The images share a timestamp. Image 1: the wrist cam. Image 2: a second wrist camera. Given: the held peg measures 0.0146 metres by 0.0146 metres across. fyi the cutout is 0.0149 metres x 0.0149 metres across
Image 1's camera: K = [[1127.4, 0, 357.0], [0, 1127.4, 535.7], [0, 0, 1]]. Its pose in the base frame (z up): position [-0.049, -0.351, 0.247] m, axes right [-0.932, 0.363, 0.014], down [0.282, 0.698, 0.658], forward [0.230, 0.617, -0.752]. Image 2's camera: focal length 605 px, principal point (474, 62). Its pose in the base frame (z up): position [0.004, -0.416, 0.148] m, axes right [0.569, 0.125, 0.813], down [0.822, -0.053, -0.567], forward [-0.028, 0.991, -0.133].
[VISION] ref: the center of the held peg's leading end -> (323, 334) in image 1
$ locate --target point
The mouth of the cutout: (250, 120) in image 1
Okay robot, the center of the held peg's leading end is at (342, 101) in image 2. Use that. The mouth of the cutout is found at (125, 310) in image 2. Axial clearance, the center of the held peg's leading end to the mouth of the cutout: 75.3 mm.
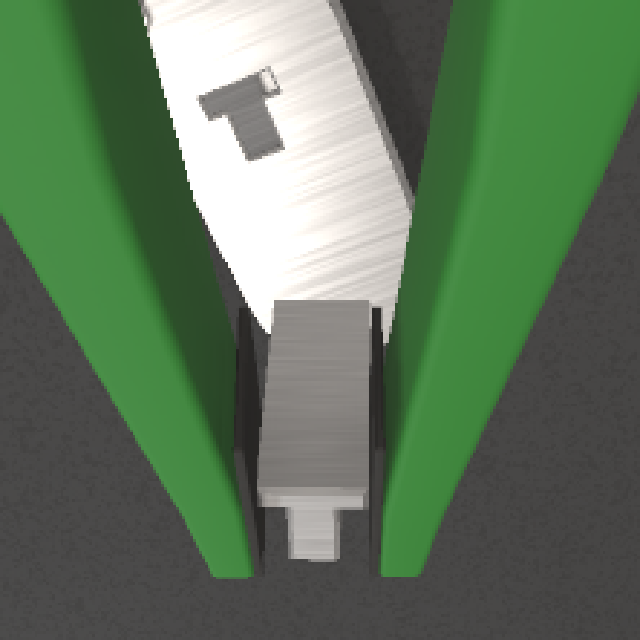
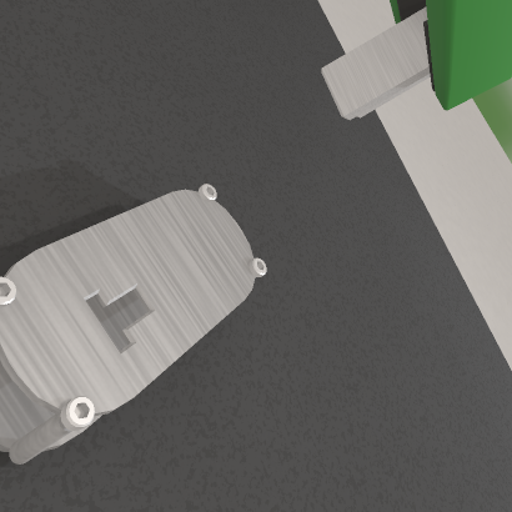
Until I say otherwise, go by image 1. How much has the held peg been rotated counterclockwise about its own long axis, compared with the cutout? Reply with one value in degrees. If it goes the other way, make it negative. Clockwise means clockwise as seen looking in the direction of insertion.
-21
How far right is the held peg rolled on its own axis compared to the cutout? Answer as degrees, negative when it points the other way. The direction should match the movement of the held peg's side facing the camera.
21
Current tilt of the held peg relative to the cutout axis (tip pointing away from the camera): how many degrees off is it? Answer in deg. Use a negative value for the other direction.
-8
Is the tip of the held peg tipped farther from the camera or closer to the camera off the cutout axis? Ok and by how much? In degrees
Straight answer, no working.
8 degrees closer
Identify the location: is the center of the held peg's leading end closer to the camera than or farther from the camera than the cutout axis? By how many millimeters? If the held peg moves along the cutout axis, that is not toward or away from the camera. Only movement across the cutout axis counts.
3.2 mm farther
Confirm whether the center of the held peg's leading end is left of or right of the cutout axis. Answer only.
Right
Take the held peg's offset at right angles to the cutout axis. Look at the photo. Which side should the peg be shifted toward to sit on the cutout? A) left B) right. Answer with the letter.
A
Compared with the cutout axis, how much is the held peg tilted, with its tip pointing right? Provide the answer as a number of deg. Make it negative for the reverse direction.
0
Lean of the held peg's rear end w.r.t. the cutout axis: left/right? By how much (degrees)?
0 degrees
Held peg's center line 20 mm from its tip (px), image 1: (318, 423)
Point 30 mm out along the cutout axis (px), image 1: (240, 182)
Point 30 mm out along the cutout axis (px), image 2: (213, 249)
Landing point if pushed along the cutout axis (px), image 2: (126, 254)
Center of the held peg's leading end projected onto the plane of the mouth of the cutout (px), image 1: (326, 144)
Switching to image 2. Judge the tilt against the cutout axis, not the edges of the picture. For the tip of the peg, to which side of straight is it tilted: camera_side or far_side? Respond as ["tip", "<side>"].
["tip", "camera_side"]
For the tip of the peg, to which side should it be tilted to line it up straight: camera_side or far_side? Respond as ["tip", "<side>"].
["tip", "far_side"]
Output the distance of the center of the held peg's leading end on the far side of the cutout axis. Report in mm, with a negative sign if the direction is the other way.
11.2
